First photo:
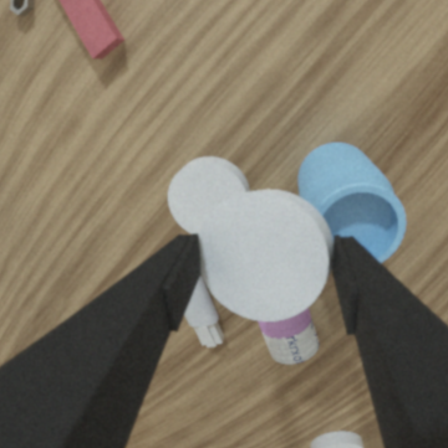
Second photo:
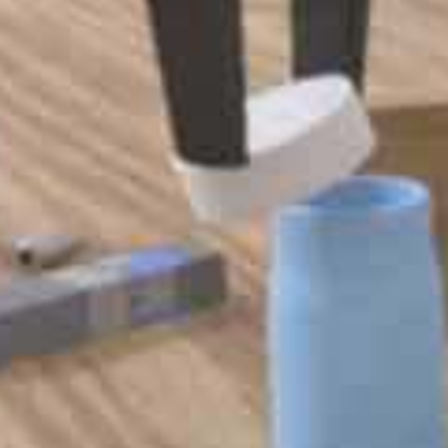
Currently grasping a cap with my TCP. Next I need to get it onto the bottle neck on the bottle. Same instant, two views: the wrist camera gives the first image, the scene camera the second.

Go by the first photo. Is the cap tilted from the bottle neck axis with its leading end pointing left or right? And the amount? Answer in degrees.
Right, 11.7°

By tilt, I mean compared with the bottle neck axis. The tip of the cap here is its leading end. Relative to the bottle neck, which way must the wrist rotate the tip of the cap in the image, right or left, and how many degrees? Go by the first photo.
Left, 11.7 degrees

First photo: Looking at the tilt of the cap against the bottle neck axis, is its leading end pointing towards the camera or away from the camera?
Away

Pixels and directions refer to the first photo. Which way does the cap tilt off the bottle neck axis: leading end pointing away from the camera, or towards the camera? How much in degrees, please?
Away, 17.7°

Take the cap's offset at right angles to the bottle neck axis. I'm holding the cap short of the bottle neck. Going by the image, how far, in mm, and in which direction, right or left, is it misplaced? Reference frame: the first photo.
27.7 mm, left
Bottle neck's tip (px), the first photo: (359, 229)
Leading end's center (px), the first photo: (272, 250)
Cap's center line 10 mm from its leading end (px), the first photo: (261, 257)
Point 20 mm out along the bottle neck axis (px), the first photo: (372, 257)
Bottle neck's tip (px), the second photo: (351, 194)
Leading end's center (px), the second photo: (286, 176)
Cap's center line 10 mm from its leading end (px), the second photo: (266, 131)
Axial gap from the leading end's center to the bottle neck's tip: 10.1 mm
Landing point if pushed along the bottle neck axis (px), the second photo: (288, 227)
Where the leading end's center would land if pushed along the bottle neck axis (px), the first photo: (273, 236)

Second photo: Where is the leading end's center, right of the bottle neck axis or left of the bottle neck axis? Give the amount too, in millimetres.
Left, 12.7 mm
